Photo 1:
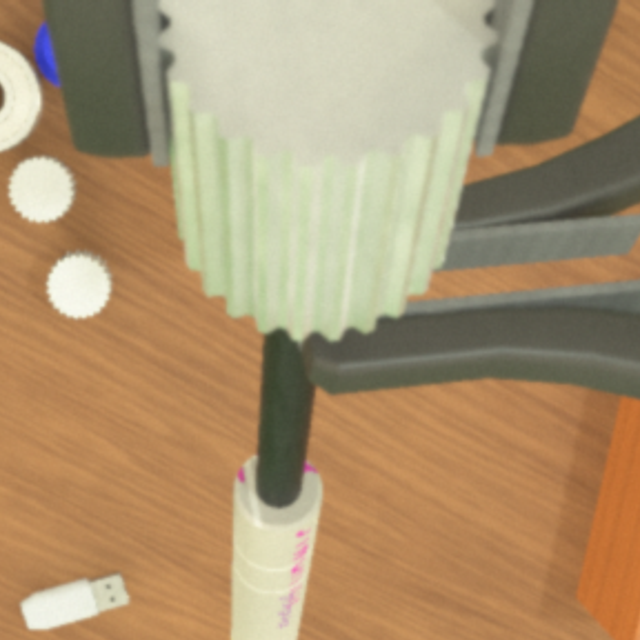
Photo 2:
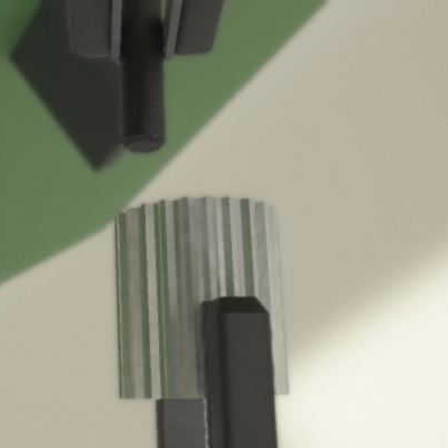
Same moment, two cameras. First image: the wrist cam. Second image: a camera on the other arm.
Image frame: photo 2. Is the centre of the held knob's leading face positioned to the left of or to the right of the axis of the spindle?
Right

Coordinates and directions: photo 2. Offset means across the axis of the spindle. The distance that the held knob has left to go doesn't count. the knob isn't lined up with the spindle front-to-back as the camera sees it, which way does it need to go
forward, toward the camera

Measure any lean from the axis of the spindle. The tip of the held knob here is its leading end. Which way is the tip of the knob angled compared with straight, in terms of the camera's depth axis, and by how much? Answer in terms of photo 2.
Toward the camera, 2°

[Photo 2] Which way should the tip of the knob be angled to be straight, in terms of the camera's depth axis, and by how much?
Away from the camera, 2°

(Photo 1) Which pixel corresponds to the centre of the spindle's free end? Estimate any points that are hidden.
[305, 211]

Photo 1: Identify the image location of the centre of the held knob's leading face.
[314, 218]

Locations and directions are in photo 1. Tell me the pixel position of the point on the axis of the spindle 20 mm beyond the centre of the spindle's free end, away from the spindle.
[320, 60]

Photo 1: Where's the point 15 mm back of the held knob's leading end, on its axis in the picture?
[321, 101]

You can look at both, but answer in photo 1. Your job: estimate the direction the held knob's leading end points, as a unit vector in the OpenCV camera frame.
[0.02, 0.32, 0.95]

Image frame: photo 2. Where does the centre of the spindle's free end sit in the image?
[143, 147]

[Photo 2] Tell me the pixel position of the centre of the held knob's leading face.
[194, 217]

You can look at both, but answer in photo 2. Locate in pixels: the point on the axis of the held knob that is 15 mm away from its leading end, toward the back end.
[199, 331]

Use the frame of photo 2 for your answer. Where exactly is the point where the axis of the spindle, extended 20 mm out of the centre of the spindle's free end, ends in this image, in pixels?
[147, 296]

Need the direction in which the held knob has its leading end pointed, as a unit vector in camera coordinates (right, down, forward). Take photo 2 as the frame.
[-0.03, -0.99, 0.17]

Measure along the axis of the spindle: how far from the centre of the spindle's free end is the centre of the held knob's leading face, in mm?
9.4 mm

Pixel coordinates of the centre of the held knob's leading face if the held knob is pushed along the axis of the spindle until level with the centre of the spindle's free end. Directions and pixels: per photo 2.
[191, 149]

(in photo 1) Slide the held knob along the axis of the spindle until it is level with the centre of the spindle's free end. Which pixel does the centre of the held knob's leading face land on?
[307, 279]
